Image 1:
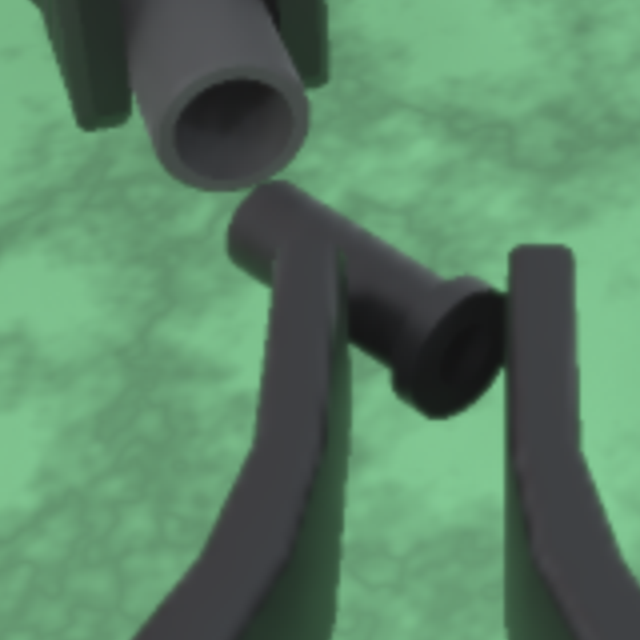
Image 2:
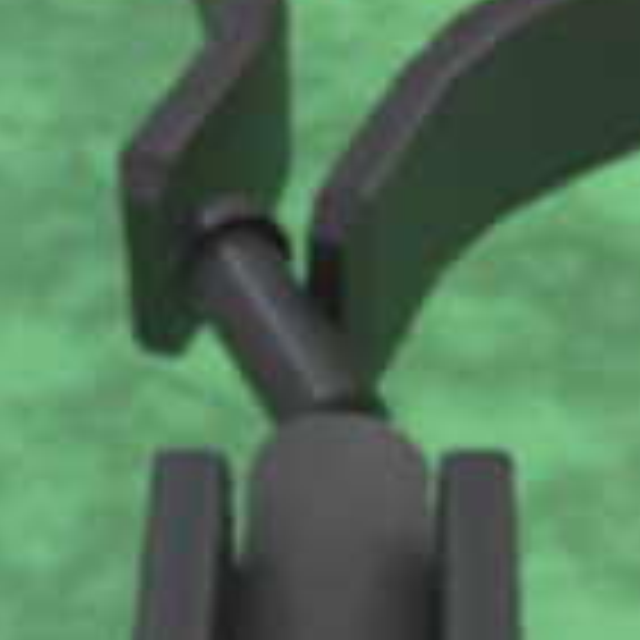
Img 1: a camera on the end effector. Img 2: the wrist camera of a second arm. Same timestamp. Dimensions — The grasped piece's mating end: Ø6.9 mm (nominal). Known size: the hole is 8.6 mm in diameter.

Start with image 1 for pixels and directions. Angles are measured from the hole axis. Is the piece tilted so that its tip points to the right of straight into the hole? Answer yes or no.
no
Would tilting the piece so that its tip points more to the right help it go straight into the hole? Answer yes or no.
yes
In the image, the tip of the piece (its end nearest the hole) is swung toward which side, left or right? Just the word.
left
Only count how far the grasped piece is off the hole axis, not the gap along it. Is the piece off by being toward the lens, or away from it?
Away from the lens, 2.7 mm.
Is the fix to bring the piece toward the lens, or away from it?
Toward the lens, 2.7 mm.
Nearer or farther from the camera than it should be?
farther
